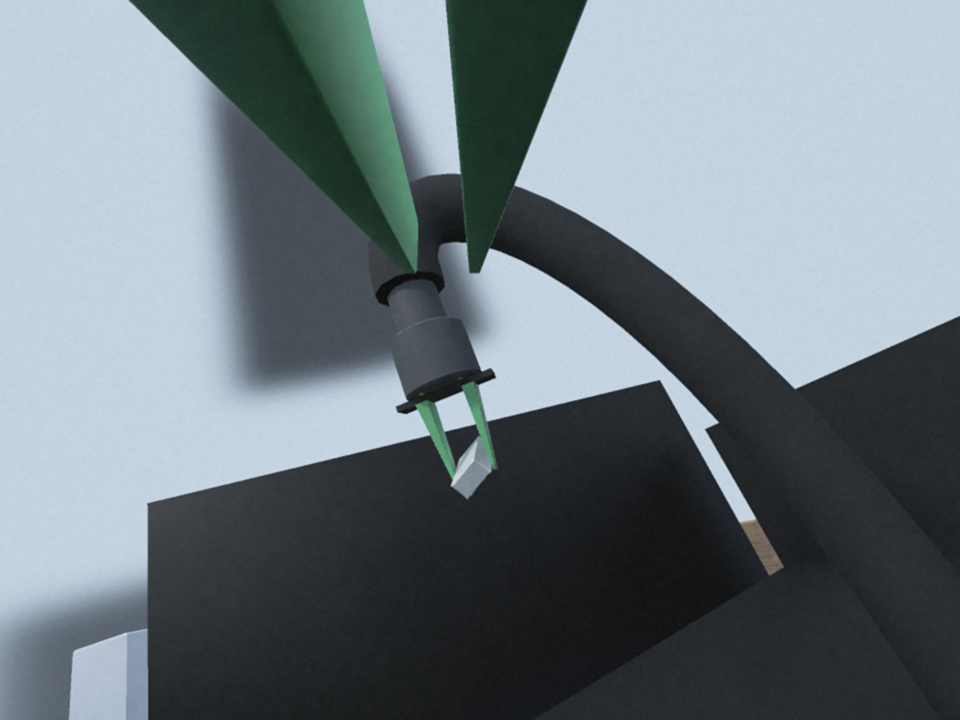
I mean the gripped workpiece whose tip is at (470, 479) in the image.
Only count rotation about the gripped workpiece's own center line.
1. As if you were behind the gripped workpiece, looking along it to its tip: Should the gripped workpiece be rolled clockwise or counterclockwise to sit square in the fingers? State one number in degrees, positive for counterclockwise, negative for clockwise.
29

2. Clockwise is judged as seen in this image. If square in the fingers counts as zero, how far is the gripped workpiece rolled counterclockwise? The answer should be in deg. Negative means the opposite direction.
29

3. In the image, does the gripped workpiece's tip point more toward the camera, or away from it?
Toward

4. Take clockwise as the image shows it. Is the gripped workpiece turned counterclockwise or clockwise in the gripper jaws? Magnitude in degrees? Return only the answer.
Counterclockwise, 29 deg
